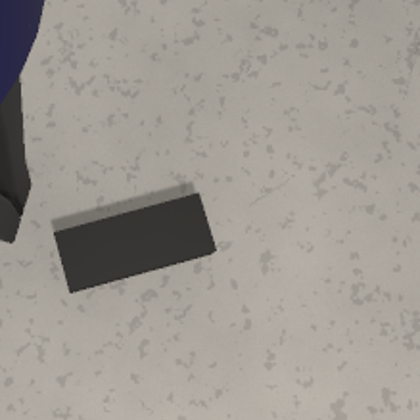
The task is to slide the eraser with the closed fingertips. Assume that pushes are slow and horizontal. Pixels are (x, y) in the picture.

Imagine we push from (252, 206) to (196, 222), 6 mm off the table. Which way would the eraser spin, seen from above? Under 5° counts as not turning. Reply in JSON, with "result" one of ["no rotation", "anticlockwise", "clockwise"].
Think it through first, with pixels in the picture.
In the picture, it goes mostly left.
The center of mass is at (134, 243).
The push's line passes through the center of mass.
Pushing left, through the center of mass, slides it with almost no turn.
Answer: {"result": "no rotation"}
